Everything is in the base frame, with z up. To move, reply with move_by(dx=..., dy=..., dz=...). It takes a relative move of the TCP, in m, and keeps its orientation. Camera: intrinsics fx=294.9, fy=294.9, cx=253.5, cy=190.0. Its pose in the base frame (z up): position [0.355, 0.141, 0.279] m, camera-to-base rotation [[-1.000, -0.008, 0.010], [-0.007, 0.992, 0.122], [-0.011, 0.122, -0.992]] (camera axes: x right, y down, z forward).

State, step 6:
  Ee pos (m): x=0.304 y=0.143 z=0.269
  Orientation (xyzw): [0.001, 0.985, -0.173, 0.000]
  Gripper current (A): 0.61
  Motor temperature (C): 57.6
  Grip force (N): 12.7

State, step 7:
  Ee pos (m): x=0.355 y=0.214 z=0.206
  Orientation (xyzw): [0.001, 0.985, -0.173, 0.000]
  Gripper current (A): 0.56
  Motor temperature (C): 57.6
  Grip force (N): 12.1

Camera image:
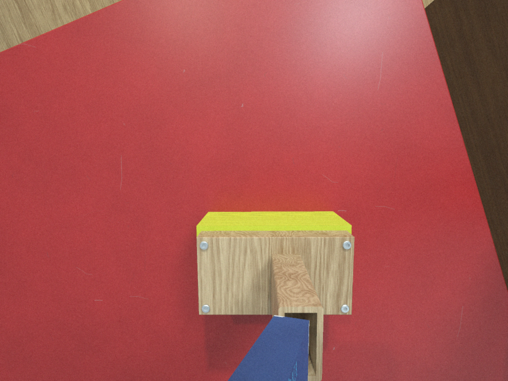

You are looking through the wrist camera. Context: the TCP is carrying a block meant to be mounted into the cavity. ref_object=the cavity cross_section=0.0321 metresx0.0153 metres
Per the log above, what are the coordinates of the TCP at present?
x=0.355 y=0.214 z=0.206
